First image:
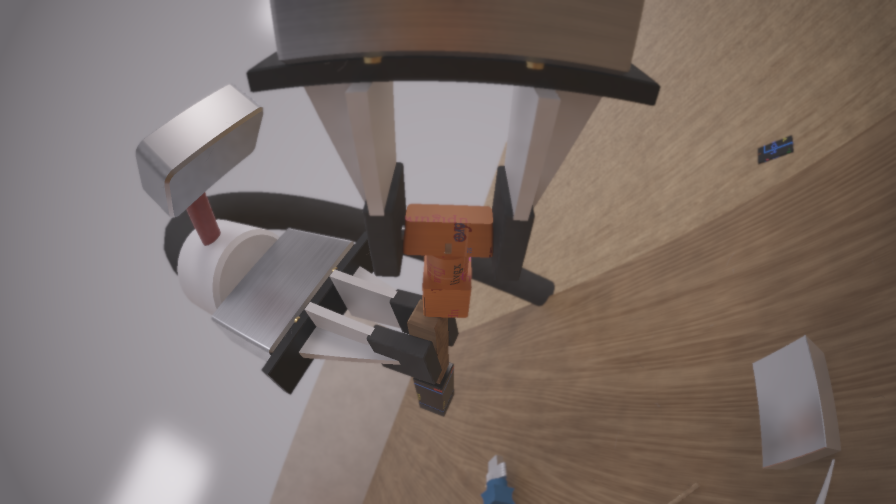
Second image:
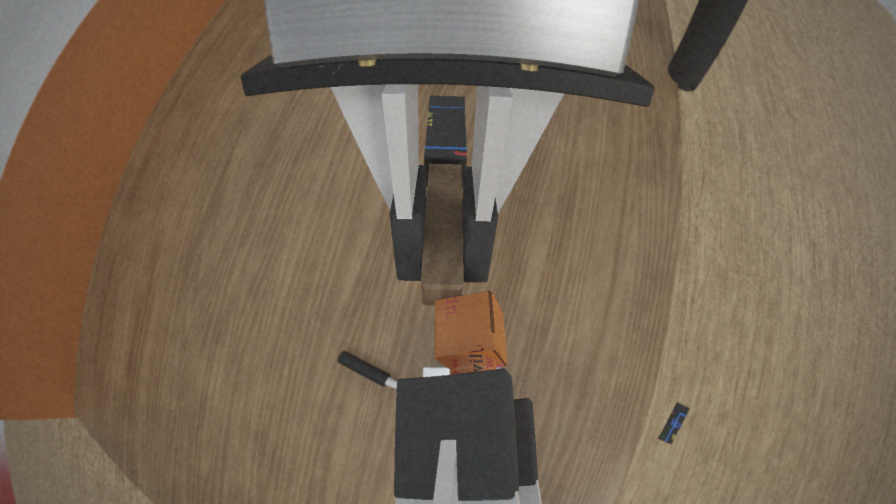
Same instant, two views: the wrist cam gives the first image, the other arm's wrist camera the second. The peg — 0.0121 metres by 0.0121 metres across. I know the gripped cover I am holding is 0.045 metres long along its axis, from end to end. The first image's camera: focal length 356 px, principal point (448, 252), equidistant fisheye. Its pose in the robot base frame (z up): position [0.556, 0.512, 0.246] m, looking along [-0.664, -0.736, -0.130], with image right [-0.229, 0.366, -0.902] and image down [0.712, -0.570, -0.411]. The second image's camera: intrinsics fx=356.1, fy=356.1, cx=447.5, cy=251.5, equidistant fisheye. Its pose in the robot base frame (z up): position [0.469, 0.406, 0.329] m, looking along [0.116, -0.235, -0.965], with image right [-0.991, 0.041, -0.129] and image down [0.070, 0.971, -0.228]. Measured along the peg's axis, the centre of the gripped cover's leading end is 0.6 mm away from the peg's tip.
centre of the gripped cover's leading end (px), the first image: (446, 299)
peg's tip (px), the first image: (427, 314)
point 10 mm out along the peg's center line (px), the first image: (425, 299)
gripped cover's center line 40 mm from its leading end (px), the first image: (449, 224)
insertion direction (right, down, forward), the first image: [0.01, 0.68, 0.73]
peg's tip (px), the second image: (441, 298)
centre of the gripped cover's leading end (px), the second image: (470, 307)
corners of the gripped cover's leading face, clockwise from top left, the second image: (433, 299), (491, 289), (503, 313), (452, 321)
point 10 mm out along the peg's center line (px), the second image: (441, 328)
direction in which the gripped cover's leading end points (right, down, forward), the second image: [-0.01, -0.82, 0.57]
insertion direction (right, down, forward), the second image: [0.01, -0.81, 0.59]
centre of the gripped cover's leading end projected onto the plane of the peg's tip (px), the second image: (470, 305)
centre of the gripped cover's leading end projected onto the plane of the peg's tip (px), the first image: (446, 300)
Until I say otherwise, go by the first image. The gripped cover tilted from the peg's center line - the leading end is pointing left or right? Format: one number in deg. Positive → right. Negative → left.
-2
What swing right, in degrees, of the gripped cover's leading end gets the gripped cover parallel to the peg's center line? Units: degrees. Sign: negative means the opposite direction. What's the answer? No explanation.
2
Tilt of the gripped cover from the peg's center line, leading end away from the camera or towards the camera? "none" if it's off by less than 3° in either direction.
none
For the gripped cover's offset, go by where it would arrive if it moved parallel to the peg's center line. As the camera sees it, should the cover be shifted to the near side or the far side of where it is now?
the near side
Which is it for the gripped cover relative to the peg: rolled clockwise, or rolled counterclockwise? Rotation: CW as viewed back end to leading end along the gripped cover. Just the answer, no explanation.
counterclockwise
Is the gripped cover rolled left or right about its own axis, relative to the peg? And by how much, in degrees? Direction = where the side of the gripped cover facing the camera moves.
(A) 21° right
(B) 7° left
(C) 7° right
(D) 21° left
A
